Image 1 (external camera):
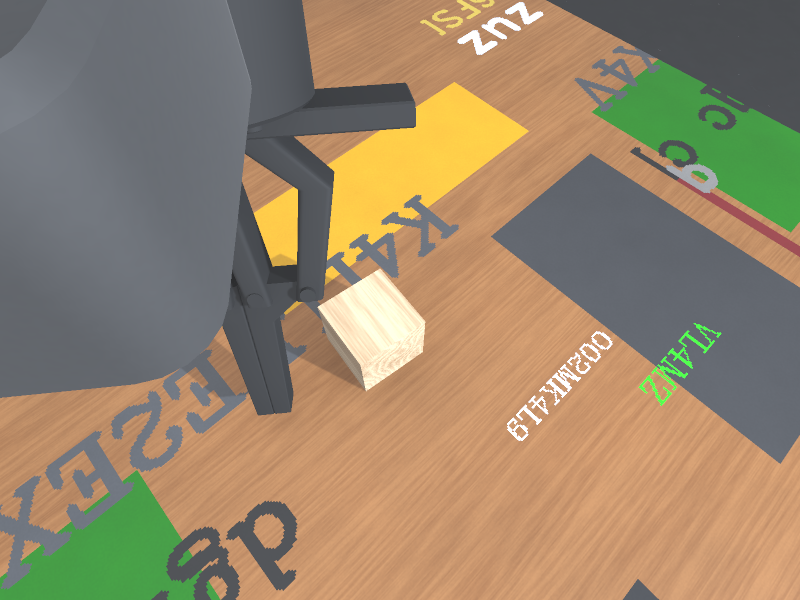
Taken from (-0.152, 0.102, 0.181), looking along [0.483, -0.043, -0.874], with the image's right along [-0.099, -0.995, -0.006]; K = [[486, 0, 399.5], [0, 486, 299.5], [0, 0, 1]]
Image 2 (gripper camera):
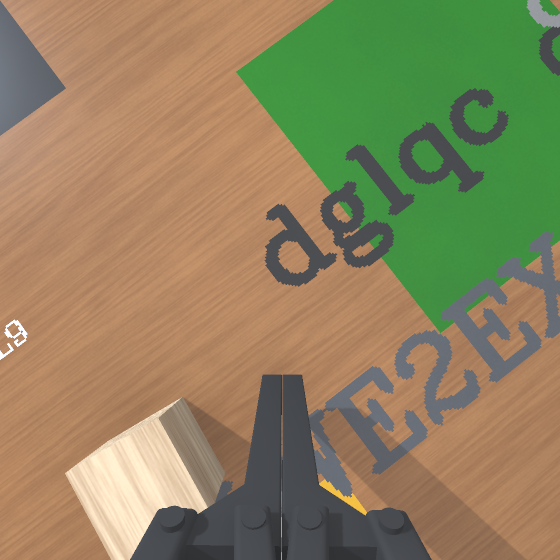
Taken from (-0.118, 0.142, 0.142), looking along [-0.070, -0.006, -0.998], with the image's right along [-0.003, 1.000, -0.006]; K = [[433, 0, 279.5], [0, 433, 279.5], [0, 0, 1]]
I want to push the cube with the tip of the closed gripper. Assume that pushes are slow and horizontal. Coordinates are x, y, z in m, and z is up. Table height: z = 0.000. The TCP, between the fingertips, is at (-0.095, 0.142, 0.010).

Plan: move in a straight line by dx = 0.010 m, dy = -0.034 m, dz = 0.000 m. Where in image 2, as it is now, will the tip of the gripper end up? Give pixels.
(168, 421)

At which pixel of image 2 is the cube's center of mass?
(153, 472)

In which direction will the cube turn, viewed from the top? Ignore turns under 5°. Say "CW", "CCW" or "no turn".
CCW
